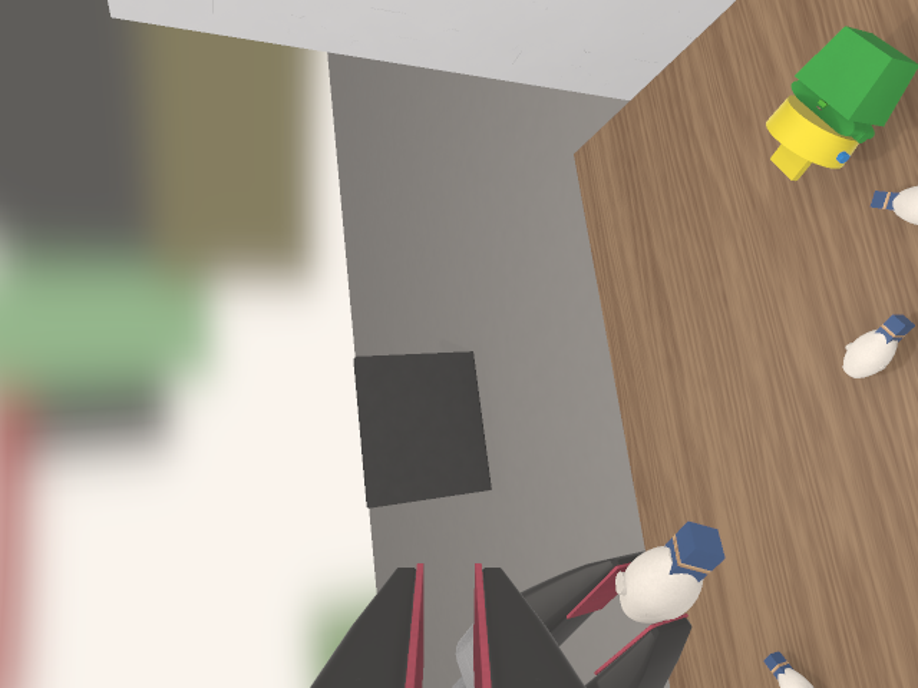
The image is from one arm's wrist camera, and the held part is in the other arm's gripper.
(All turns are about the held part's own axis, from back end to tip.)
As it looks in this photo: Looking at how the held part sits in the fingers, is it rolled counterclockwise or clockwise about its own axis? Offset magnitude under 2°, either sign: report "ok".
clockwise
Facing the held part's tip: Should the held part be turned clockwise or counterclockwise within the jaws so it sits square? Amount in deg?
29° counterclockwise
